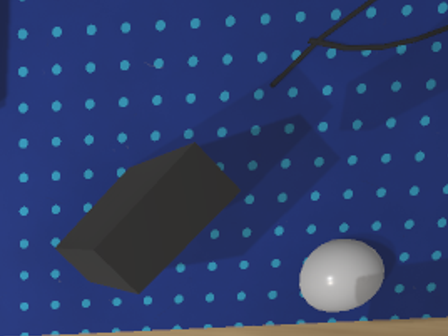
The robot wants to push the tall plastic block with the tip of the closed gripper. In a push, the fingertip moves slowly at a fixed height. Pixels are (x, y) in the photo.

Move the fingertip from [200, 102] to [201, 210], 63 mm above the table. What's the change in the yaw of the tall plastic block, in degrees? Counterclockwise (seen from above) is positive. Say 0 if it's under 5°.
-26
